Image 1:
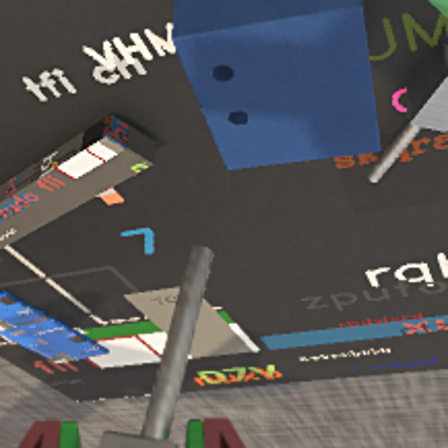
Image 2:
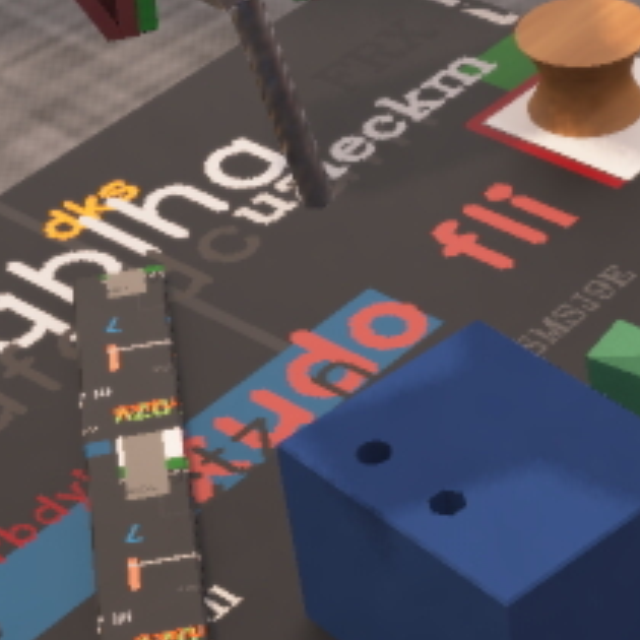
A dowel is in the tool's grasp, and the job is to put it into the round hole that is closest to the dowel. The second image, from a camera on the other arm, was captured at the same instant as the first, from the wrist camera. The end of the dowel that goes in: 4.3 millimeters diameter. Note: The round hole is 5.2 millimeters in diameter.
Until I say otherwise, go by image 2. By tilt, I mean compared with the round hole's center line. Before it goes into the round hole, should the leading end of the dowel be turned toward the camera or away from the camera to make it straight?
toward
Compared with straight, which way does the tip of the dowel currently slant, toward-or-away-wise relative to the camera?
Away from the camera
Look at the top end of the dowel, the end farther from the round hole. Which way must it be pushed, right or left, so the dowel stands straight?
Right
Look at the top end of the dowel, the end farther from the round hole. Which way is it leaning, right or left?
Left
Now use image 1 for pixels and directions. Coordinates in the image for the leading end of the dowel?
(202, 248)
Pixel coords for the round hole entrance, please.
(222, 73)
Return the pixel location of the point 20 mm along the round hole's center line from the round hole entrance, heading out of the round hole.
(219, 147)
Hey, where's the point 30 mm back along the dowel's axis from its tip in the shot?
(159, 416)
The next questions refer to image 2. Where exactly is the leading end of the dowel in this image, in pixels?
(319, 202)
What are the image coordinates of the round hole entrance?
(373, 452)
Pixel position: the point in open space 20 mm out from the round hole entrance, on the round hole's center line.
(357, 340)
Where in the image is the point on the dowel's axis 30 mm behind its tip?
(247, 8)
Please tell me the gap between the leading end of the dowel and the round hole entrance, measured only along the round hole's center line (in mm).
43 mm
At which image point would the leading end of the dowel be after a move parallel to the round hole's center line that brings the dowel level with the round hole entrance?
(357, 457)
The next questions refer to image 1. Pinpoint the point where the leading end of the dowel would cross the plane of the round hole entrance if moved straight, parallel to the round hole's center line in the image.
(211, 72)
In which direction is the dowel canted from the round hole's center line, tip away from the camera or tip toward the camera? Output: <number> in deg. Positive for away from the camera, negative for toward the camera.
+1
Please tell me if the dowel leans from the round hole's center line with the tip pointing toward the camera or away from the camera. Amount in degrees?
Away, 1 deg
